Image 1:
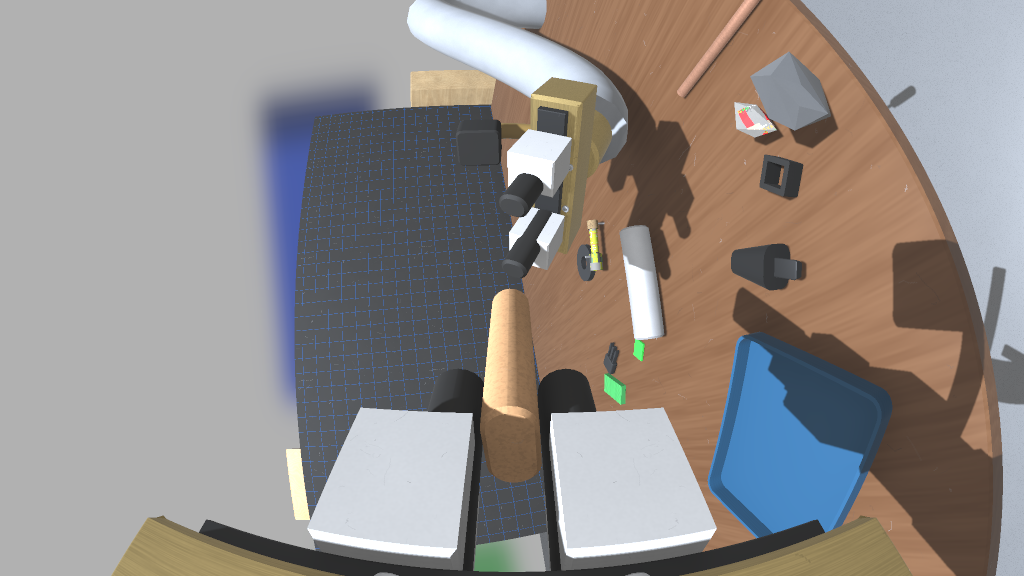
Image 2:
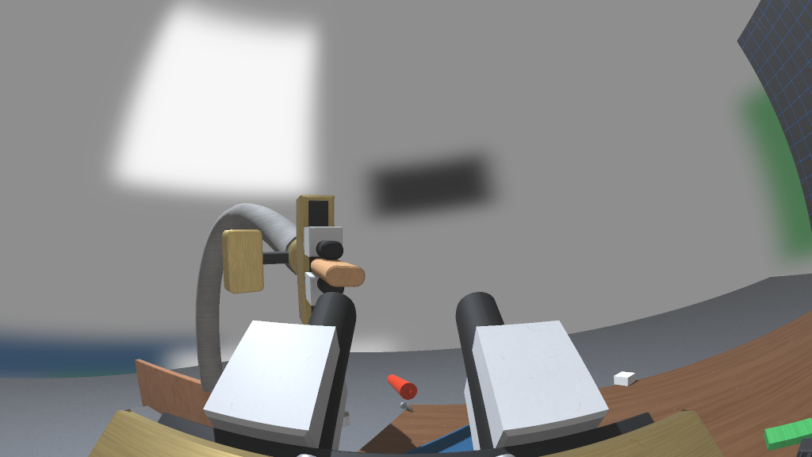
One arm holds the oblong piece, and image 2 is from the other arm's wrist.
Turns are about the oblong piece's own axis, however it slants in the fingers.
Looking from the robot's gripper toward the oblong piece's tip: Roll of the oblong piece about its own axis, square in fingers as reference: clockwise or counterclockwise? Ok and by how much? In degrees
4.6° counterclockwise
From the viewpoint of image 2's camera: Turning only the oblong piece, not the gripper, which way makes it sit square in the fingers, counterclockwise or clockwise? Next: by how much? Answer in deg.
4.6° counterclockwise
